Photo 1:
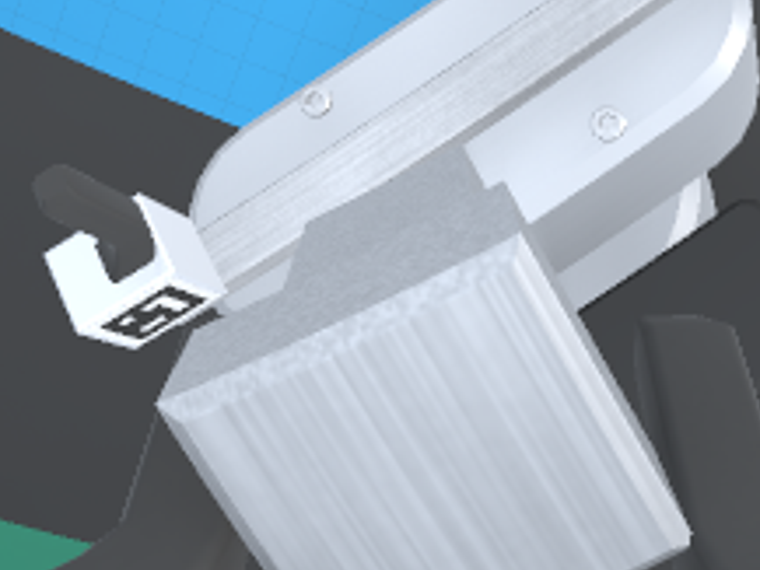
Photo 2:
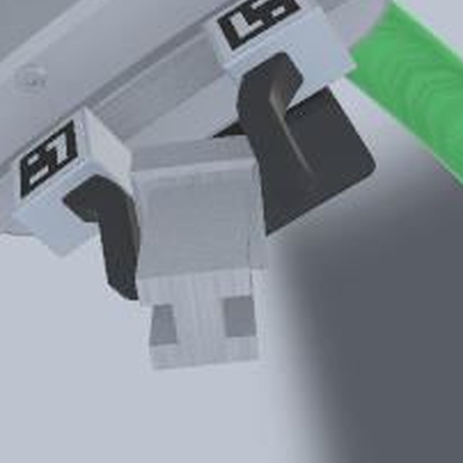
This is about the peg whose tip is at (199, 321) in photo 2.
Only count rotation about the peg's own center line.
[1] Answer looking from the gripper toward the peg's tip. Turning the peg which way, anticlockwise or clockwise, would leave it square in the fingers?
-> clockwise

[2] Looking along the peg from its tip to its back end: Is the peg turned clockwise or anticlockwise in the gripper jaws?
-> clockwise

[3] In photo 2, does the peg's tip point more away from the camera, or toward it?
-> toward
